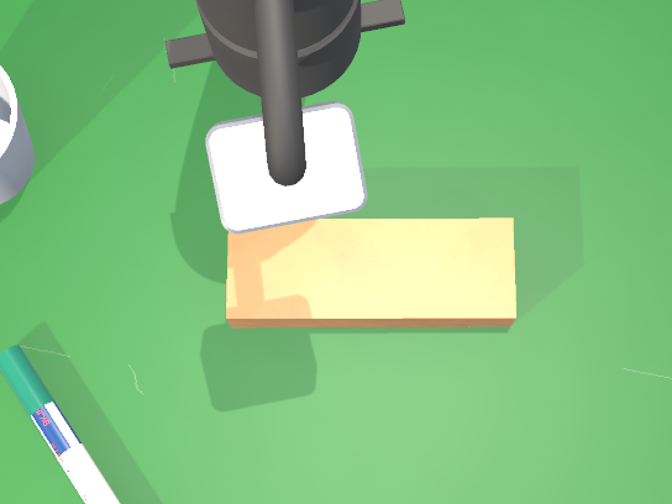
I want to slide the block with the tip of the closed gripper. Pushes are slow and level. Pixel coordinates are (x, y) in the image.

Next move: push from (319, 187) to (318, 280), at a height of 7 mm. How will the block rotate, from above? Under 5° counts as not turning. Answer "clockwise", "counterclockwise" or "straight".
counterclockwise
